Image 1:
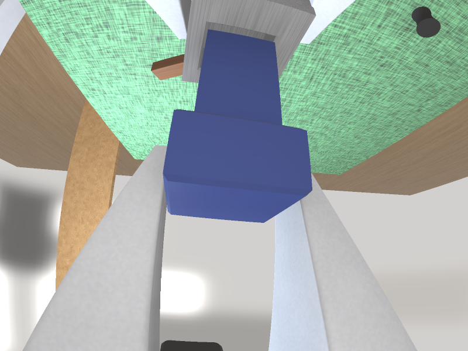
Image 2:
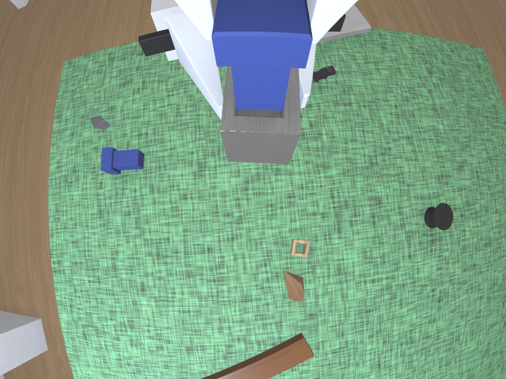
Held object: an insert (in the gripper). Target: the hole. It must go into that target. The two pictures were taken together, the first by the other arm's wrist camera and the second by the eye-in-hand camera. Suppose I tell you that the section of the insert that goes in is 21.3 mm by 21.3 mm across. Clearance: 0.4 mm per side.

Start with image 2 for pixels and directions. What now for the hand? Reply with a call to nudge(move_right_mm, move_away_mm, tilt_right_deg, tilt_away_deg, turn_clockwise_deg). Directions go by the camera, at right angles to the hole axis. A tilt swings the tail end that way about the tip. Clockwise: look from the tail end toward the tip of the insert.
nudge(0.0, -0.4, 1, -2, 1)
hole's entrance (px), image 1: [234, 53]
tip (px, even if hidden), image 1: [234, 56]
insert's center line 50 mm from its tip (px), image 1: [227, 199]
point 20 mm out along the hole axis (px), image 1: [232, 97]
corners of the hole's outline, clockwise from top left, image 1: [208, 23], [276, 37], [256, 78], [199, 69]
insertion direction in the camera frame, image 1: [0.04, -0.94, 0.33]
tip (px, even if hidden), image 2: [259, 92]
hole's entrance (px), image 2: [259, 95]
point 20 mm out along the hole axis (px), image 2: [260, 70]
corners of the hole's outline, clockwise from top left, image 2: [238, 76], [282, 78], [282, 116], [235, 114]
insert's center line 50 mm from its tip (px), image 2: [262, 9]
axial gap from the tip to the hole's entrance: 2.1 mm
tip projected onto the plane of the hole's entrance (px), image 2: [259, 94]
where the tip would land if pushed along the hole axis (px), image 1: [235, 52]
